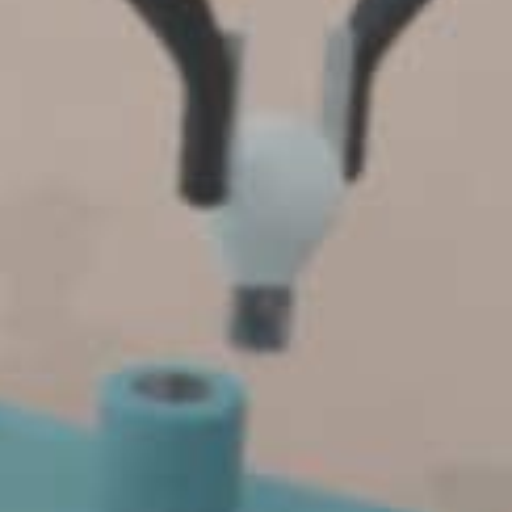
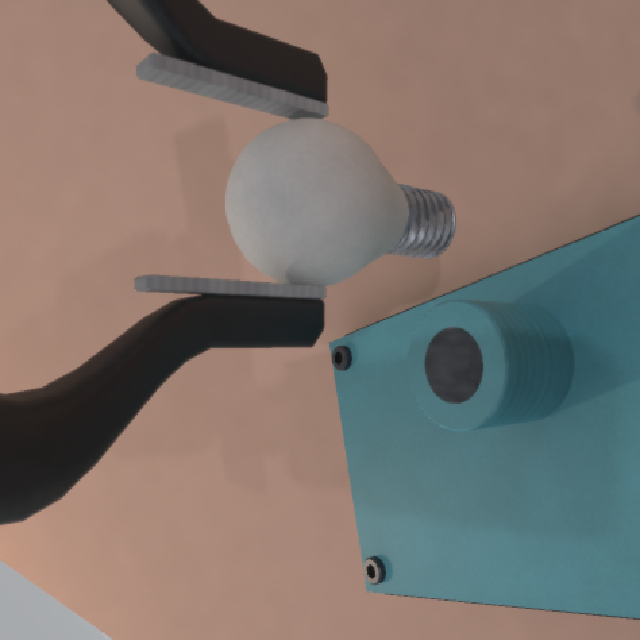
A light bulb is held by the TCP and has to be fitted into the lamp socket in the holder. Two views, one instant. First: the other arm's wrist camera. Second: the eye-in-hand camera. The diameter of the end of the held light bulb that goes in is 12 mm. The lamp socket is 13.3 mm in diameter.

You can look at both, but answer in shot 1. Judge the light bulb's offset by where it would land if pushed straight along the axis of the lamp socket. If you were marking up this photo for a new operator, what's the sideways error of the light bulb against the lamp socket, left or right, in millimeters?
Right, 13 mm
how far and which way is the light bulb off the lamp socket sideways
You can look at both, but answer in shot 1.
13 mm right
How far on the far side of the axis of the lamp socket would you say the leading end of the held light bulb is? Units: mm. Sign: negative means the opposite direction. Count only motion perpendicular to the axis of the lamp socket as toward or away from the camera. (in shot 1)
21
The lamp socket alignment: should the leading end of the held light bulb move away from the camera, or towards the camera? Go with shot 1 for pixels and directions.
Towards
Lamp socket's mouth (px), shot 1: (174, 387)
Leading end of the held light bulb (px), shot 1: (256, 344)
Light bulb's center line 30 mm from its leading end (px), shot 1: (269, 169)
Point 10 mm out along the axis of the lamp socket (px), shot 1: (177, 324)
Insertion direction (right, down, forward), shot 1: [-0.08, 0.95, 0.29]
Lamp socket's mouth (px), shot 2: (452, 365)
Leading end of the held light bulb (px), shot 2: (432, 225)
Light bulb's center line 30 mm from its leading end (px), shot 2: (291, 202)
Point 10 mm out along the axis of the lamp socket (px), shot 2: (411, 366)
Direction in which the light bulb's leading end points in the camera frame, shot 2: [0.78, 0.00, 0.63]
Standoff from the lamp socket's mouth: 0 mm
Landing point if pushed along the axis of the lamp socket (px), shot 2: (434, 226)
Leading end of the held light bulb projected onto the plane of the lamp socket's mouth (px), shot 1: (256, 346)
